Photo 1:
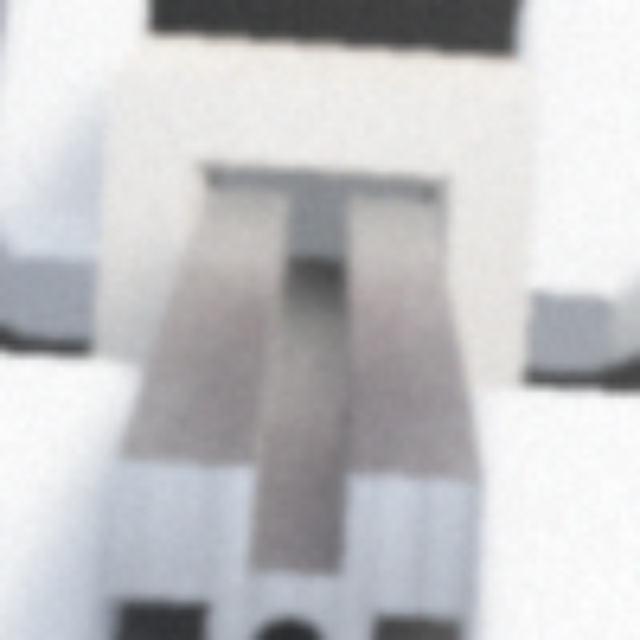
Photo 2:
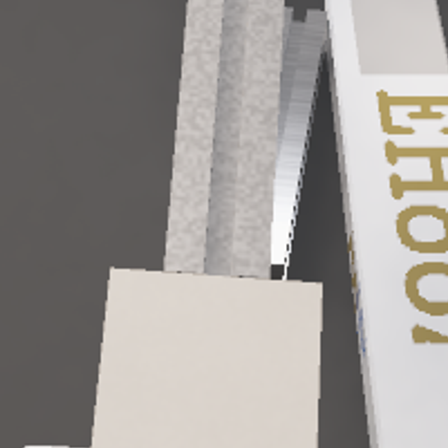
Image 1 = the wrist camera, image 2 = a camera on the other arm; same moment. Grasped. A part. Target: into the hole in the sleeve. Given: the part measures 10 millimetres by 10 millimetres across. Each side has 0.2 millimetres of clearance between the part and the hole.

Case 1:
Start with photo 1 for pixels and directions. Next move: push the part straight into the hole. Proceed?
Yes. It's lined up and straight, so guide it straight in.
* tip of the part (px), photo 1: x=312, y=306
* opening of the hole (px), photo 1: x=312, y=298
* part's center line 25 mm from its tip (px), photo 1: x=305, y=402
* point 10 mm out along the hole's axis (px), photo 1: x=310, y=332
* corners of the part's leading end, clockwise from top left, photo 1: x=206, y=186, x=433, y=201, x=417, y=425, x=191, y=411
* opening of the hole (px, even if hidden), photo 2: x=213, y=319
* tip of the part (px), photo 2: x=215, y=297
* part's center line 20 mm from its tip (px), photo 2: x=227, y=123
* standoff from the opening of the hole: 2.4 mm
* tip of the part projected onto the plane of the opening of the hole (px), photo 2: x=213, y=319
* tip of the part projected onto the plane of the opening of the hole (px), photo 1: x=312, y=298
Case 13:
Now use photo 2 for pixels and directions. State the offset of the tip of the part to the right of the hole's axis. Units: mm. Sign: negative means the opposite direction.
0.0
